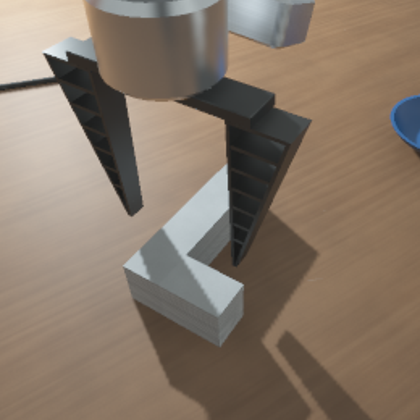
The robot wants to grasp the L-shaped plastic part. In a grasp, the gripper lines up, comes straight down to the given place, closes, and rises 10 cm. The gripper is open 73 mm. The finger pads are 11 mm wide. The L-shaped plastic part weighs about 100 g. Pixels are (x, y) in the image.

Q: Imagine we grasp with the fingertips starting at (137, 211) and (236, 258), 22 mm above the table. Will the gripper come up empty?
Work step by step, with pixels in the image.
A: Way in: clear.
The fingers overlap it by 8 mm from their tips.
Width at the pads: 24 mm
Once gripped, the pads press on it head-on.
Weight: about 100 g
Center of mass: (201, 246), 8 mm horizontally from the middle of where it's gripped
The pads can hold that.
Answer: No.
